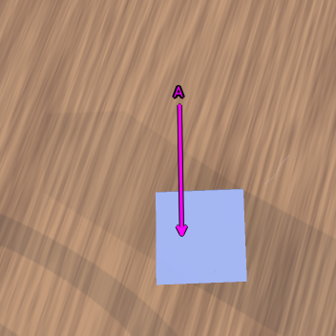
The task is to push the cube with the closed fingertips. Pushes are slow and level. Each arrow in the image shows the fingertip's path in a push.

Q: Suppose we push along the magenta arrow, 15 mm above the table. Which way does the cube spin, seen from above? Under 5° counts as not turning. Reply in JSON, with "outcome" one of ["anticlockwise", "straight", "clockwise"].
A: {"outcome": "anticlockwise"}

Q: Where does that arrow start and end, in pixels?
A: From (179, 105) to (181, 234)
